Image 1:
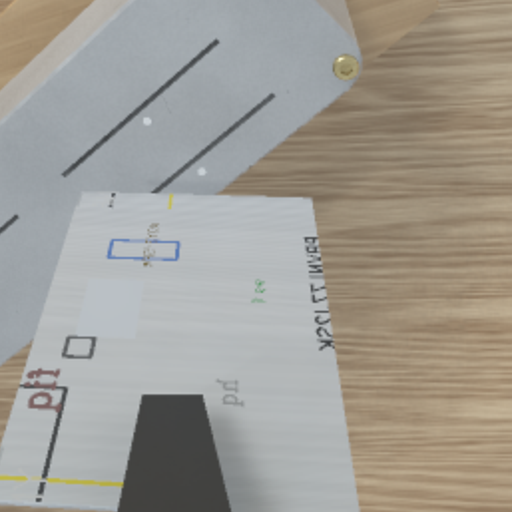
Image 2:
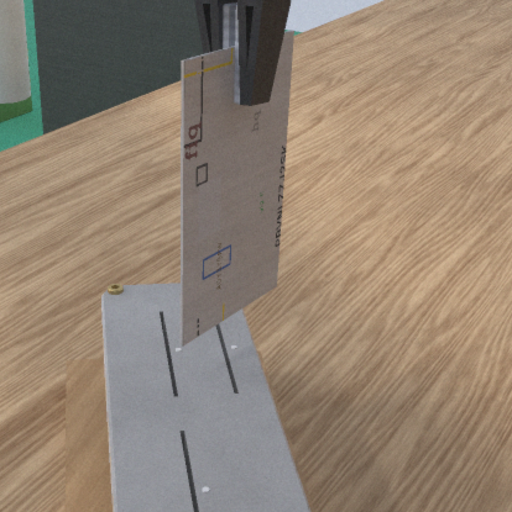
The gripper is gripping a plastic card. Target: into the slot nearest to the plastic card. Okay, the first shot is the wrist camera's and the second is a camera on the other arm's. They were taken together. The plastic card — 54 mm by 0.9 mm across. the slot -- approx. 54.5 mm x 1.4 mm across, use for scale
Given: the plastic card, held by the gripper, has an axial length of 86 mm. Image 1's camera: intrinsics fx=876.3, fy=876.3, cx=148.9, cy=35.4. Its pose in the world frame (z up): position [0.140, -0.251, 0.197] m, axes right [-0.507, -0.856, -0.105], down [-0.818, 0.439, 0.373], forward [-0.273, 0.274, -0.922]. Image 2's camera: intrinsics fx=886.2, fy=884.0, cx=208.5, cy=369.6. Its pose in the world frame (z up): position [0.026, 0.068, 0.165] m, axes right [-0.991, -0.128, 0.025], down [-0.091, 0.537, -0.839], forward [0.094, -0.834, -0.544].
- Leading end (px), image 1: (194, 196)
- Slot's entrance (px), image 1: (192, 162)
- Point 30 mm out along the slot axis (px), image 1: (183, 232)
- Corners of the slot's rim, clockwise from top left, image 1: (117, 220), (269, 95), (272, 99), (121, 223)
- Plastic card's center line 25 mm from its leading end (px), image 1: (189, 259)
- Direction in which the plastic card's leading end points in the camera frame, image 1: [0.09, -0.36, 0.93]
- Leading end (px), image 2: (231, 314)
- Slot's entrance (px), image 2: (223, 348)
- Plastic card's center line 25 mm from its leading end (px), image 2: (234, 245)
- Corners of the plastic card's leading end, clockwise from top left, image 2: (182, 344), (272, 287), (274, 288), (185, 345)
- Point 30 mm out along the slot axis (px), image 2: (227, 268)
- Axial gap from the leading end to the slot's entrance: 12.9 mm
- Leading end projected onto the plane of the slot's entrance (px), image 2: (230, 348)
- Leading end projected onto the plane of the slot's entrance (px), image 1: (197, 167)

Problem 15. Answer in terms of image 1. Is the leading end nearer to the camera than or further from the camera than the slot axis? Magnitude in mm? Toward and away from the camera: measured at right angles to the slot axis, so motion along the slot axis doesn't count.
1.4 mm further

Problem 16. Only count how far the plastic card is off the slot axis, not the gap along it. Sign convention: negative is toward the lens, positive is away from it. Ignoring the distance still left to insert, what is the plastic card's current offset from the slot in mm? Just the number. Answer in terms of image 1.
1.4

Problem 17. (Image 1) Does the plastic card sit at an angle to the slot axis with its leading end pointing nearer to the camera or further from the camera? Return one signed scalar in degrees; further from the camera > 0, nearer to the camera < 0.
1

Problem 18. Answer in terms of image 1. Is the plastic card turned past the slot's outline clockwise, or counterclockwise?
clockwise

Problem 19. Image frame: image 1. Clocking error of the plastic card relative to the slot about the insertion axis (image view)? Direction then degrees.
CW 44 deg

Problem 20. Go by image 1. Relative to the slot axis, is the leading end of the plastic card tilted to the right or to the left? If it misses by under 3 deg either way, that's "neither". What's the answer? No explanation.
neither

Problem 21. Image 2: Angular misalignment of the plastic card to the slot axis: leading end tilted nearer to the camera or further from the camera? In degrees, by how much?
1 deg nearer

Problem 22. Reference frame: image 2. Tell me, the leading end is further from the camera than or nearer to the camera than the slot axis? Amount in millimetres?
0.2 mm further
